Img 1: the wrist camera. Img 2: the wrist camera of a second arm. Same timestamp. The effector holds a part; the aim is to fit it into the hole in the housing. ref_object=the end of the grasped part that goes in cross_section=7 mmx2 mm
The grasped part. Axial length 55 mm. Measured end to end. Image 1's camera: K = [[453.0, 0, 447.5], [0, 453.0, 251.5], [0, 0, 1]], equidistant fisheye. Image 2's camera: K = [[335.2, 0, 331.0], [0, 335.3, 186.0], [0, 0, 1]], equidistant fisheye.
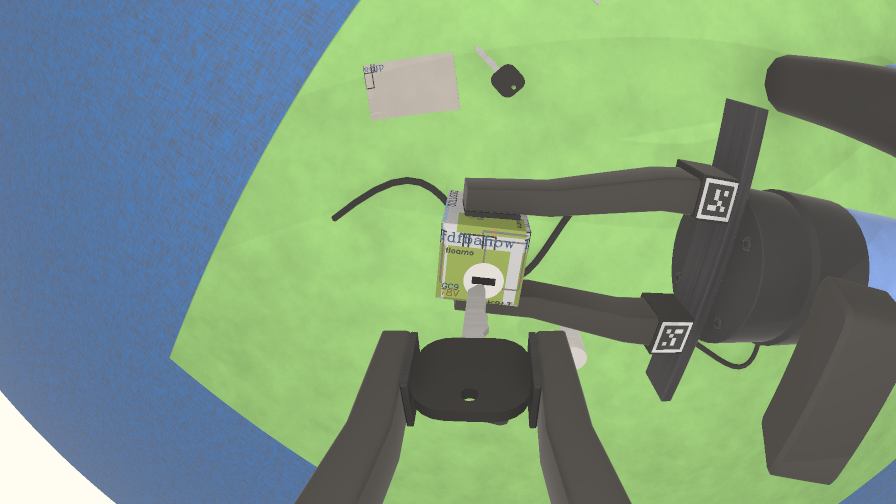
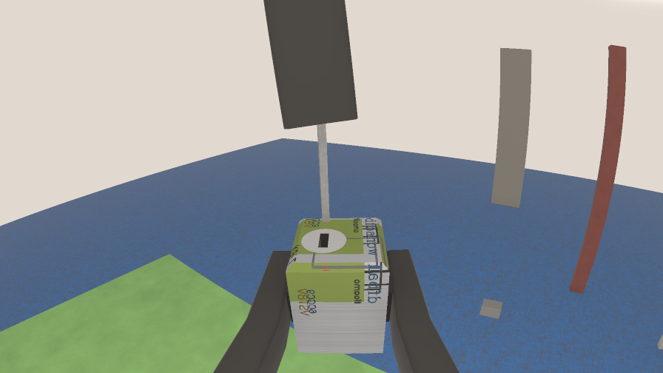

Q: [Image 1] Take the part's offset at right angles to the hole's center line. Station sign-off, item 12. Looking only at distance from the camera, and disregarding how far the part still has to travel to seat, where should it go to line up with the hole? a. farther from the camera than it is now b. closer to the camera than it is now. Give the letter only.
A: a
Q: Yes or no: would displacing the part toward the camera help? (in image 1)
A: No
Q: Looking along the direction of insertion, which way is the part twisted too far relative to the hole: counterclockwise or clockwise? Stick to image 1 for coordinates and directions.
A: counterclockwise
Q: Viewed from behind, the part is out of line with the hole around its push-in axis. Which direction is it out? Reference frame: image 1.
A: Counterclockwise
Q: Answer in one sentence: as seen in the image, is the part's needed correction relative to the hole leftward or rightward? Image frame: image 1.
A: Its needed correction is rightward.
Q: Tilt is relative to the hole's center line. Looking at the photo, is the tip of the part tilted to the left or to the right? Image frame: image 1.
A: To the right.
